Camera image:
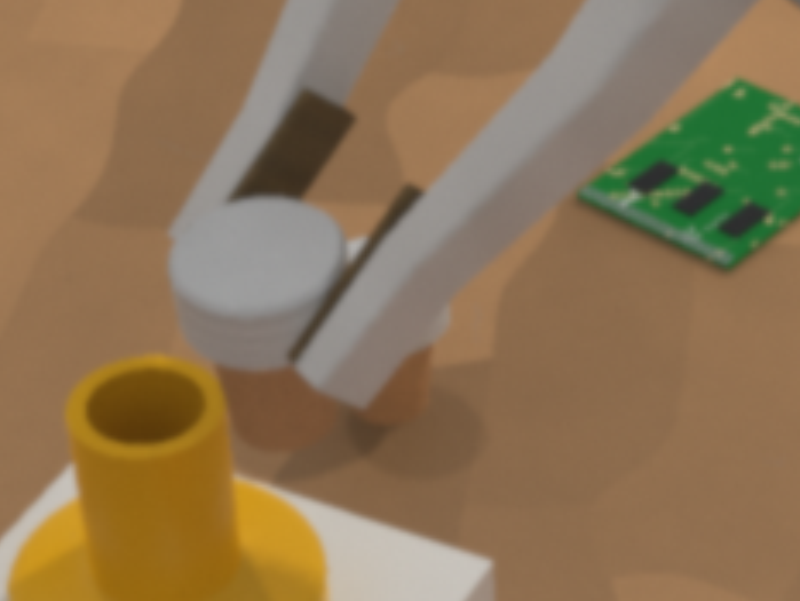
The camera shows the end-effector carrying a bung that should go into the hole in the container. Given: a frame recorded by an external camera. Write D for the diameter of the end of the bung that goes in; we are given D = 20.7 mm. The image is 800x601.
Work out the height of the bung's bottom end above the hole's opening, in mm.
7 mm
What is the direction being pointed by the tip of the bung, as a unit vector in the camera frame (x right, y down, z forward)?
[0.06, 0.66, 0.75]
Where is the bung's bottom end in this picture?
(284, 414)
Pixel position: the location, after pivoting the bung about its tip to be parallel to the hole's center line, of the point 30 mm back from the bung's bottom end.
(272, 273)
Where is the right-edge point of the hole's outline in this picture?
(205, 400)
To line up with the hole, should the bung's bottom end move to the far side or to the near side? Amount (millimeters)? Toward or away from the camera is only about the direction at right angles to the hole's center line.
Far side, 14 mm
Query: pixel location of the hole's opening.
(145, 406)
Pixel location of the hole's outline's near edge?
(148, 444)
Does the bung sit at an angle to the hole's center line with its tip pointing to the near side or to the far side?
Far side
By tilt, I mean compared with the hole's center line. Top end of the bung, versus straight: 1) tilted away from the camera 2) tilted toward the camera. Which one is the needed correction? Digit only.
1
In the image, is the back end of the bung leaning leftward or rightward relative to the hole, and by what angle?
Leftward, 3.7°
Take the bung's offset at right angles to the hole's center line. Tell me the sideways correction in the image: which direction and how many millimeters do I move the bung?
Left, 24 mm
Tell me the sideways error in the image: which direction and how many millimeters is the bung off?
Right, 24 mm
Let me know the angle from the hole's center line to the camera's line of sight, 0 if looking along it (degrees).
50.7°
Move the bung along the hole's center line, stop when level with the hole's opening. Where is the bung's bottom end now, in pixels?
(287, 445)
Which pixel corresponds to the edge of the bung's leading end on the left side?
(232, 422)
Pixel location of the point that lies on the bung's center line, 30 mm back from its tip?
(262, 281)
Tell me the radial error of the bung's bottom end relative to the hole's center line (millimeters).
28 mm
